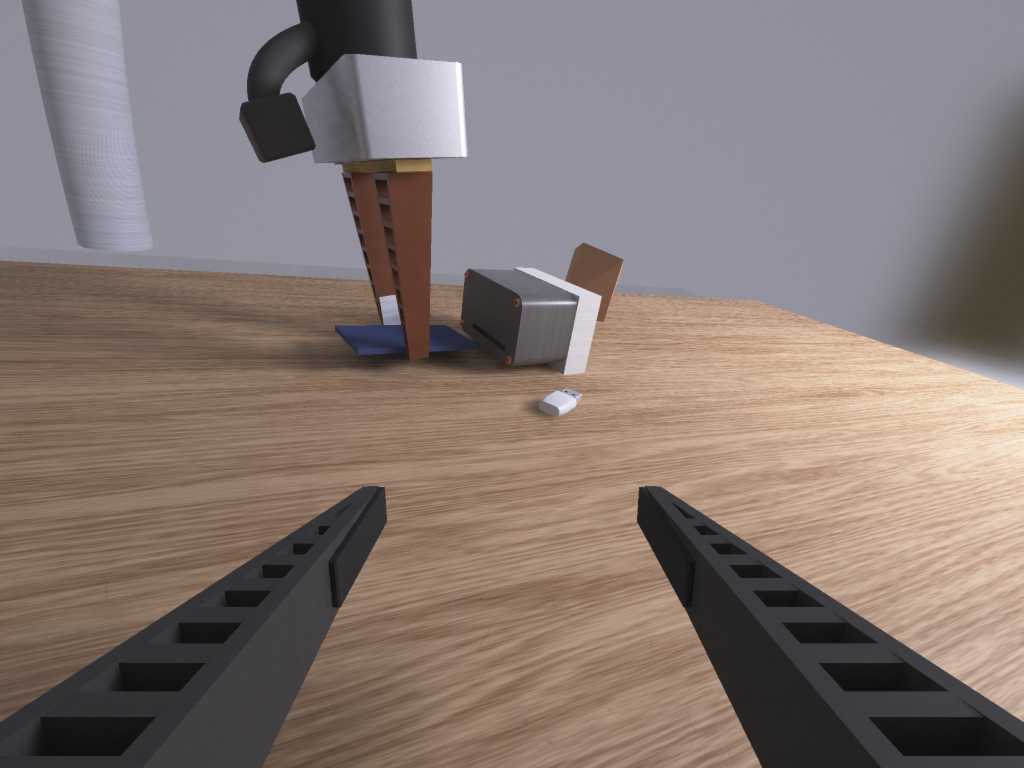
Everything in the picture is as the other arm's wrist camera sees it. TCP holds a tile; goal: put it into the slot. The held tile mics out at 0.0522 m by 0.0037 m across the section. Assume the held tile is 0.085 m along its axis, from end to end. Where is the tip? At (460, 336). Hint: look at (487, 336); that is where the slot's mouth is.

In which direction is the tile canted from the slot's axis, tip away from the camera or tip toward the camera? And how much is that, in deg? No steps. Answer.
5 degrees away

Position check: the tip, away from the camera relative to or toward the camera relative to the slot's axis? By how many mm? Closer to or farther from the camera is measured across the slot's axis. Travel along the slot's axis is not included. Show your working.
Tip at (460, 336), slot at (487, 336)
Gap along the axis ≈ 14.5 mm
Pushed straight in, it lands at (478, 335)
Its miss has a component of 9.9 px away from the camera
Scale that way ≈ 0.6 px/mm
Offset = 9.9 / 0.6 = 16.5 mm
Answer: 16.5 mm away

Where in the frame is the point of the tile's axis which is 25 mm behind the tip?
(430, 337)

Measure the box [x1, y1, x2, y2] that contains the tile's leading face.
[445, 324, 478, 349]

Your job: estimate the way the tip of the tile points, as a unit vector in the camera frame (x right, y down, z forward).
[0.81, -0.08, 0.58]

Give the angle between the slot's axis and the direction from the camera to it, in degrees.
62

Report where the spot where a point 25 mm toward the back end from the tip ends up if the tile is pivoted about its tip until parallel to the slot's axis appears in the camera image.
(429, 338)
